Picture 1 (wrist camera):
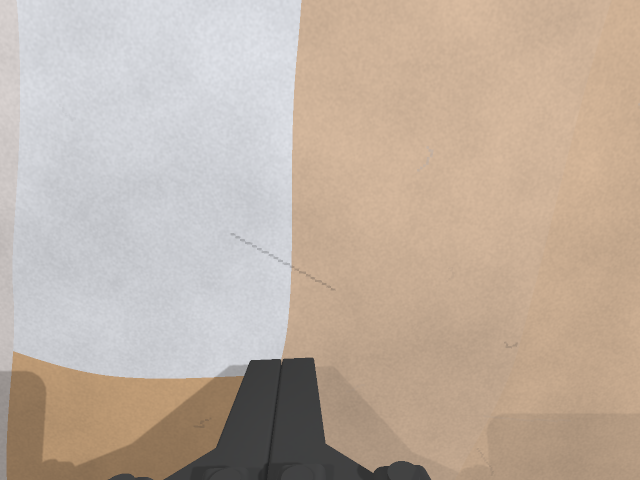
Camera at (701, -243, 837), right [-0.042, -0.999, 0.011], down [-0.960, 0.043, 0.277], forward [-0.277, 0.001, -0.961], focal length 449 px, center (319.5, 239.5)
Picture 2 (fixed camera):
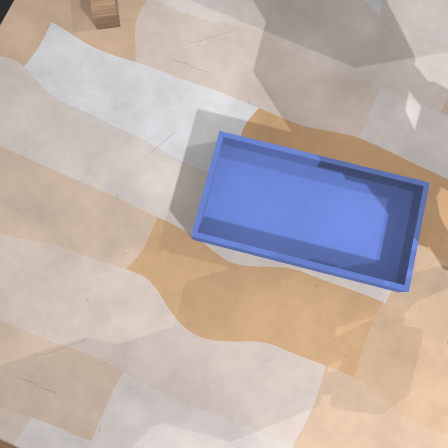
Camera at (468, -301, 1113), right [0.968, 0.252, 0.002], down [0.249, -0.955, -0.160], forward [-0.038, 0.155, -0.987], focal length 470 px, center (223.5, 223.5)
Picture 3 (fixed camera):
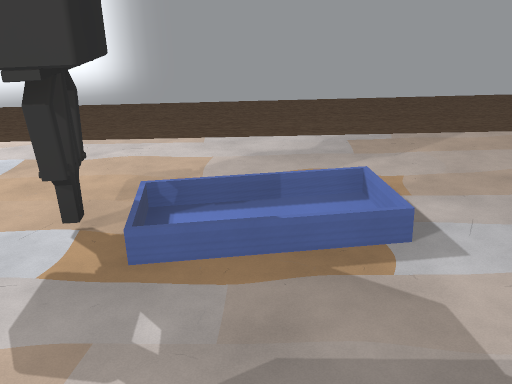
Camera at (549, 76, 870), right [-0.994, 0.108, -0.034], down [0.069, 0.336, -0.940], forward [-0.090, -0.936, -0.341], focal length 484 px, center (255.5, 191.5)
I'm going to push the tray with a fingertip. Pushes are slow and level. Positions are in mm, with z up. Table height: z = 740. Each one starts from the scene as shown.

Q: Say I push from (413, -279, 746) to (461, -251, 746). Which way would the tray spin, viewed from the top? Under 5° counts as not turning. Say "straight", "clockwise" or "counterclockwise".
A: clockwise

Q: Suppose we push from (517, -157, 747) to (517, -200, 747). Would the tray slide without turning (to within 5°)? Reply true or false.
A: true

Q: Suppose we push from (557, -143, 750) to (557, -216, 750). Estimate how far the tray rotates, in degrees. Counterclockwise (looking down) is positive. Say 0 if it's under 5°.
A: -24
